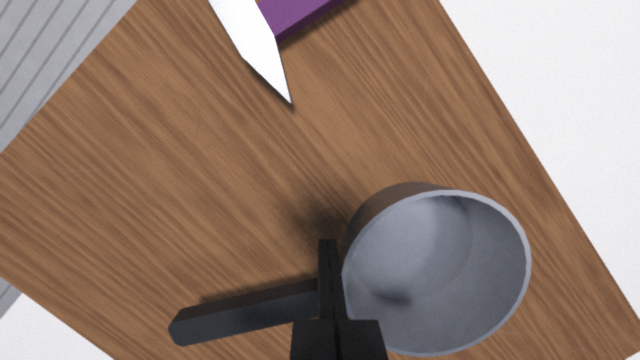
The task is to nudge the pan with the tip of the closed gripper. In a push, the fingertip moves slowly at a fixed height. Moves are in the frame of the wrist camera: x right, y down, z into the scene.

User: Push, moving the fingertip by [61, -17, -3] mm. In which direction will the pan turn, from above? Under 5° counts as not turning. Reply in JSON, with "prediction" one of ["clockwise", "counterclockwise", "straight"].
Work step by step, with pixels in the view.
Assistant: The push goes from [326, 252] to [419, 228].
In the view, it goes mostly right.
The center of mass is at [405, 259]. Projected to the push's height, it's at [417, 278].
The push's line passes above the center of mass.
Pushing right, above the center of mass, turns it clockwise.
Answer: {"prediction": "clockwise"}

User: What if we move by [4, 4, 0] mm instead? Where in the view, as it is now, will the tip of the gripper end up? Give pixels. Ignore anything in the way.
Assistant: [332, 259]

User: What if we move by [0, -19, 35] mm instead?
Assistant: [325, 217]

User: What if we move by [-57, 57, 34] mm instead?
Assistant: [256, 310]

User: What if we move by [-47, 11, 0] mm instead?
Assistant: [257, 269]

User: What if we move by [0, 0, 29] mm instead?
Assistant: [325, 242]

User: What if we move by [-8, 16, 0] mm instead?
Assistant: [314, 275]

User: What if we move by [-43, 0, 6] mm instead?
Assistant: [265, 250]

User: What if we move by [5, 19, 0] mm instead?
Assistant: [334, 281]
